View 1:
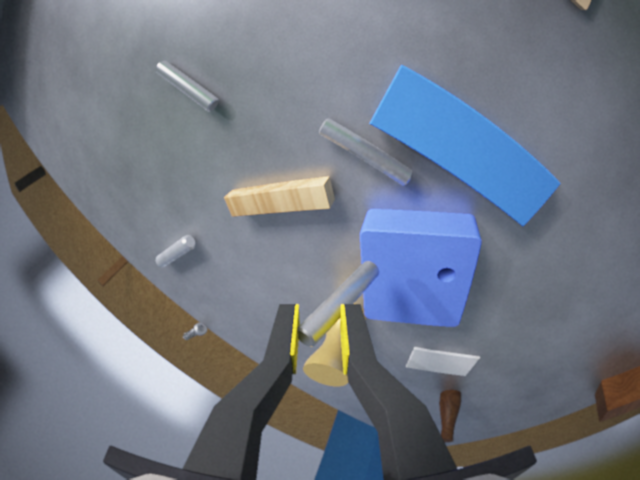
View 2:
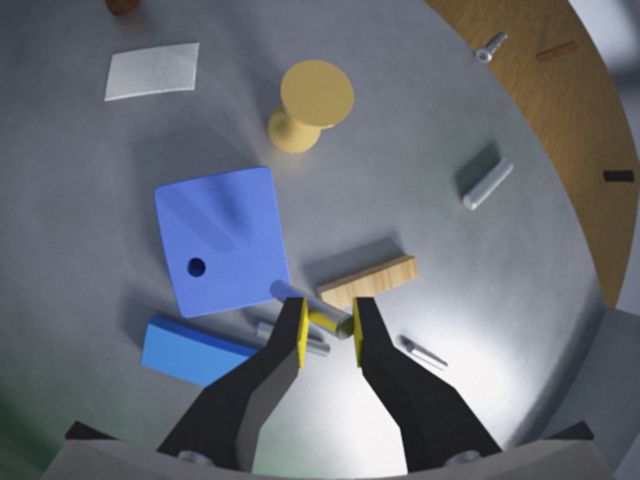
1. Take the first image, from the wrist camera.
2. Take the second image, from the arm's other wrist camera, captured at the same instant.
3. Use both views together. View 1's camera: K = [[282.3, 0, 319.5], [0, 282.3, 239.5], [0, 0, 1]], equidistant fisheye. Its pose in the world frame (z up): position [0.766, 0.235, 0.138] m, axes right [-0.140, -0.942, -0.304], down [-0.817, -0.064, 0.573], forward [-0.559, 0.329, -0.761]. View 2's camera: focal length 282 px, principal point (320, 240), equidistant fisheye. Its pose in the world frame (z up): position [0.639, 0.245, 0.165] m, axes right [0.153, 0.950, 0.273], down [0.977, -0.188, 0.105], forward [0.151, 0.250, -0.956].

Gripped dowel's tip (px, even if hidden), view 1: (371, 268)
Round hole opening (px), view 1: (446, 275)
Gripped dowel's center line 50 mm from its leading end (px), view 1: (304, 338)
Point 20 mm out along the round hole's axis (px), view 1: (447, 302)
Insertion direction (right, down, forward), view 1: [0.30, -0.57, 0.76]
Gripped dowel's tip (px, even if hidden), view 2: (277, 288)
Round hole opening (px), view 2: (196, 267)
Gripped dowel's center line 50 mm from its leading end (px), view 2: (347, 328)
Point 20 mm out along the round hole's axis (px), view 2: (189, 276)
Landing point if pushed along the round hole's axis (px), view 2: (273, 280)
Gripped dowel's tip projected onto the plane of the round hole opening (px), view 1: (376, 248)
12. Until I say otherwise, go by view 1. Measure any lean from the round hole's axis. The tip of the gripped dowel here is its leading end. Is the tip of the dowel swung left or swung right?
It's swung right.
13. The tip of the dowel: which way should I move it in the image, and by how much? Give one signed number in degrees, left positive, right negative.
18.8°
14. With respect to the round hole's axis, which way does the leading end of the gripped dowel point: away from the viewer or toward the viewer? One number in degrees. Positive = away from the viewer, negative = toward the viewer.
+5.4
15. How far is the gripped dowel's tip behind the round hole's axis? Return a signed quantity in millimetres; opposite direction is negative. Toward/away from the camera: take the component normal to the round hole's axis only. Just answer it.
-15
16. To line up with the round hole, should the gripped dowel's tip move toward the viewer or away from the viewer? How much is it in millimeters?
Away, 15 mm
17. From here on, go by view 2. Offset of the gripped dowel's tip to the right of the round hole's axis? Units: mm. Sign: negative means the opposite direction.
+40
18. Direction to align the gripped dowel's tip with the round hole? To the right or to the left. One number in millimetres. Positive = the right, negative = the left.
-40
